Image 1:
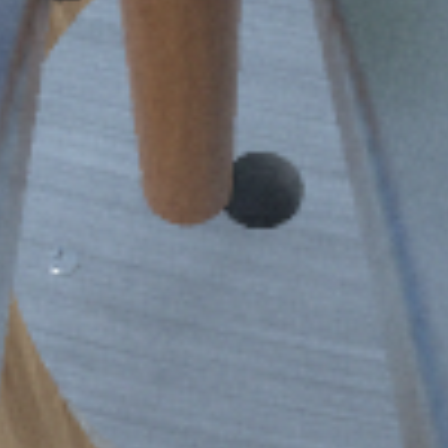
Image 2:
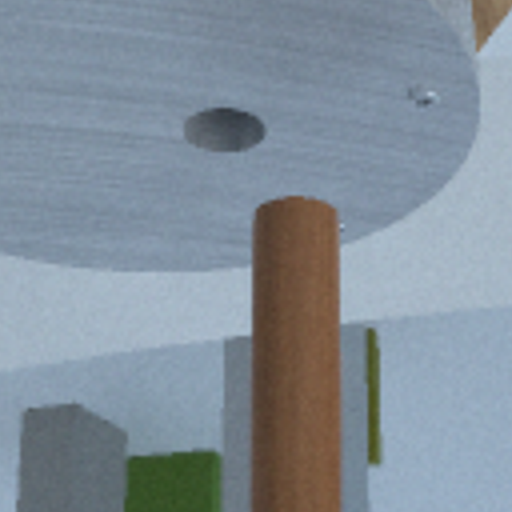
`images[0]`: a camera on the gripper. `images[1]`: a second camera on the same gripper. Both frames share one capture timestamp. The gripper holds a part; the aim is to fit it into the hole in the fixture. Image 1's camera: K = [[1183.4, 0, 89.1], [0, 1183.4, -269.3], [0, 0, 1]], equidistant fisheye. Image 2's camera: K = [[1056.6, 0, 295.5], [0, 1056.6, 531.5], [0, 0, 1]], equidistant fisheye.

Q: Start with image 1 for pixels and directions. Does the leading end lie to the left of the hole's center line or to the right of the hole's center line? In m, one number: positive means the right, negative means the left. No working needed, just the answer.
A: -0.0095
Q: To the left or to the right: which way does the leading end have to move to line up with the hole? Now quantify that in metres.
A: 0.0095 m right
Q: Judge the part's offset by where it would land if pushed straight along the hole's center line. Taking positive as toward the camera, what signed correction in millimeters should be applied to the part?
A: -6.0 mm
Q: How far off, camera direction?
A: 6.0 mm too close to the camera.
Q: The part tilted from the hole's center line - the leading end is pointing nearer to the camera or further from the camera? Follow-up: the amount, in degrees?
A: 0°
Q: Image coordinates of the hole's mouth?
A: (261, 189)
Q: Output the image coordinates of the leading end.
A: (187, 184)
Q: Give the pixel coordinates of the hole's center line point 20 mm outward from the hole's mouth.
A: (267, 130)
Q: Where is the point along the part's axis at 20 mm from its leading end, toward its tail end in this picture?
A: (184, 116)
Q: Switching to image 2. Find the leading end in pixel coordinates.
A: (295, 217)
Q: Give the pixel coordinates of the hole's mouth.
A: (223, 131)
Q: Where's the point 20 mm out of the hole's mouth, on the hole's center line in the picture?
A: (219, 257)
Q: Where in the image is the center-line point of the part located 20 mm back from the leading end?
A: (295, 361)
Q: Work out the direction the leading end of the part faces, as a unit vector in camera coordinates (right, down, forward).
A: [0.00, -0.98, 0.19]
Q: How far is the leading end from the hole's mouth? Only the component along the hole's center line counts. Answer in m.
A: 0.0167 m
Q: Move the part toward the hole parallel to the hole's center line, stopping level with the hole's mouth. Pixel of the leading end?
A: (295, 110)
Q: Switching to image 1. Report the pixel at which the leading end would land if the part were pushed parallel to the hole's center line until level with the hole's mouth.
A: (188, 228)
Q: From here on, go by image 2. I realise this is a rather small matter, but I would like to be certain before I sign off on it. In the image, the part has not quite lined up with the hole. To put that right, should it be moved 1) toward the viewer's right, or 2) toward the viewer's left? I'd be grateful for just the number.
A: 2
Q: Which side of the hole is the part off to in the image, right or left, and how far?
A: Right, 9.8 mm
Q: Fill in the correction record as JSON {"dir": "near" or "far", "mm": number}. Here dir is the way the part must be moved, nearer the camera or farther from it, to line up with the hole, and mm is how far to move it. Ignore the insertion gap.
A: {"dir": "far", "mm": 5.6}
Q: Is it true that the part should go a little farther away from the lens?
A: Yes
